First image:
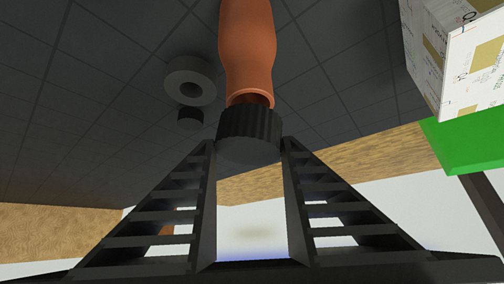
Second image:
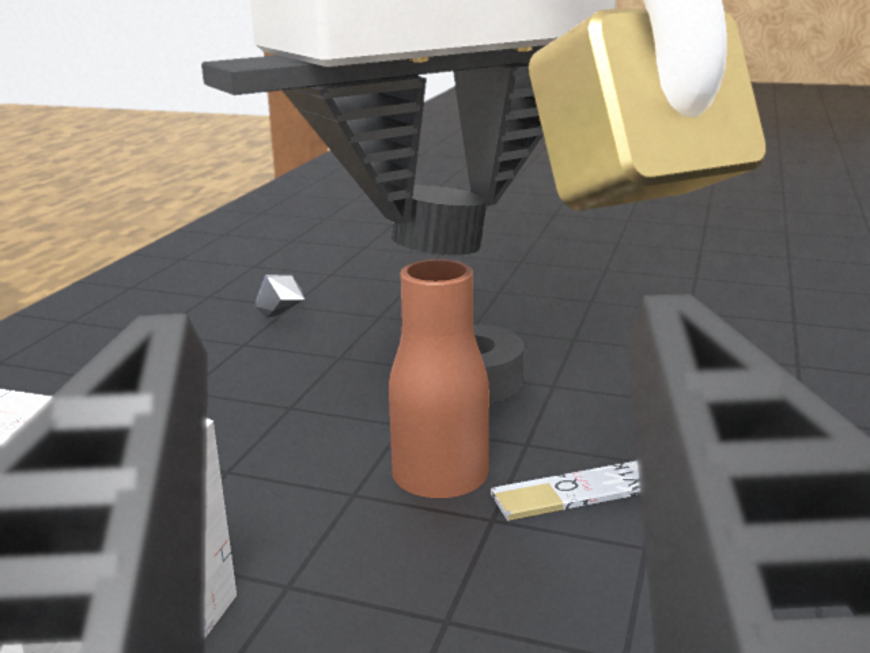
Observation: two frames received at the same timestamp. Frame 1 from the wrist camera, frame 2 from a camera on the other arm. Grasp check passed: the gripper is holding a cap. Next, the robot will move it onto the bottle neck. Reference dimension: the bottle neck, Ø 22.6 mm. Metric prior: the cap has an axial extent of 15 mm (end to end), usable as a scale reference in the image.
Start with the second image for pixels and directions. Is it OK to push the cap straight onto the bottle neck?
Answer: No. Tilt the cap's back end 8° left and 4° to the near side, pivoting on its leading end. Then push it straight on.
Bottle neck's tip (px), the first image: (250, 106)
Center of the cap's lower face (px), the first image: (251, 122)
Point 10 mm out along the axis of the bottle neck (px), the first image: (251, 124)
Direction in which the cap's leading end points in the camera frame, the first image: [0.11, -0.88, 0.46]
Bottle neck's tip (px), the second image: (436, 270)
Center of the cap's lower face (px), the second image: (436, 242)
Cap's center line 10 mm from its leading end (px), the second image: (439, 210)
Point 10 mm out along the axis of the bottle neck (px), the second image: (436, 240)
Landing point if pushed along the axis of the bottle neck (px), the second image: (436, 270)
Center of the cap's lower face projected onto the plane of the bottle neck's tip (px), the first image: (250, 106)
